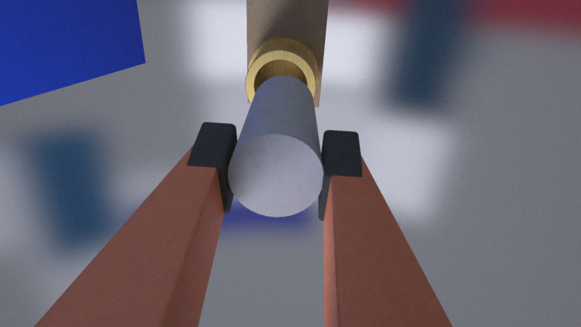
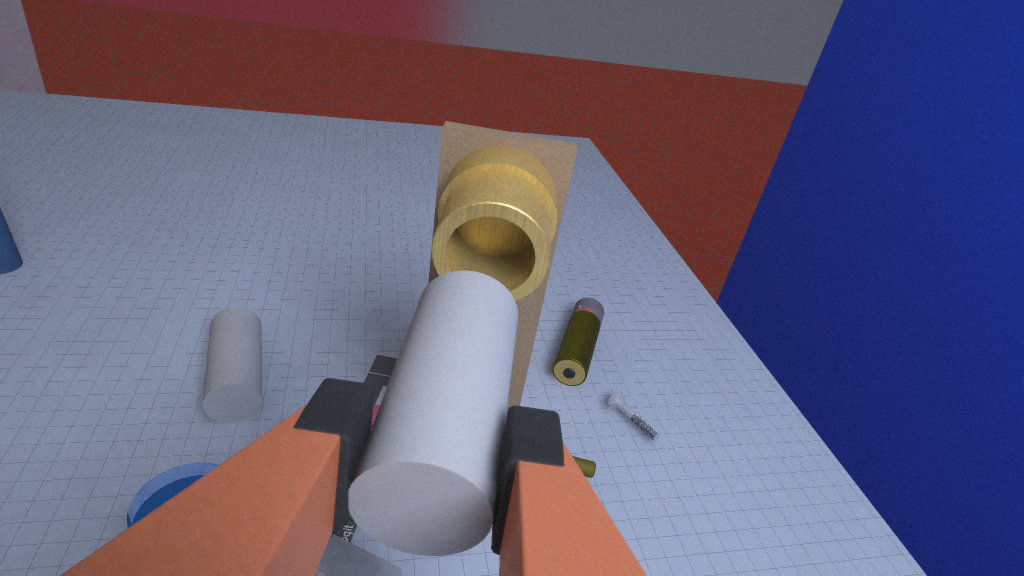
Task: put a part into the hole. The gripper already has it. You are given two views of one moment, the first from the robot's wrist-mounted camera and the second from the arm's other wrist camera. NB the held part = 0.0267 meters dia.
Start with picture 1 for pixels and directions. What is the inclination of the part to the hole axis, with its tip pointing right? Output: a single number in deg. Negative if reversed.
-1

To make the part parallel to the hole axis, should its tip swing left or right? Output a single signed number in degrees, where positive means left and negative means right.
-1

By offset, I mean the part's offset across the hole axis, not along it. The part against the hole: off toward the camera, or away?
toward the camera

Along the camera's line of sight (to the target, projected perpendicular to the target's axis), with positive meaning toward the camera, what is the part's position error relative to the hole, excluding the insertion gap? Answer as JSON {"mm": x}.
{"mm": 0.7}

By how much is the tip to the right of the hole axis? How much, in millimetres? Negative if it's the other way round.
3.1
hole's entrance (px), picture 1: (280, 87)
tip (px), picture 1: (283, 106)
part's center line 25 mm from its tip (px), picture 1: (281, 127)
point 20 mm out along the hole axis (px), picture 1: (277, 98)
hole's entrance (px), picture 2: (490, 256)
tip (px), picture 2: (468, 313)
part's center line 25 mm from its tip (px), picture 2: (453, 375)
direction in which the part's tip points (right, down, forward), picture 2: [0.08, -0.55, 0.83]
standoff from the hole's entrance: 30.3 mm
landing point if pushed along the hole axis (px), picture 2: (480, 255)
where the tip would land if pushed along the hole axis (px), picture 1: (286, 86)
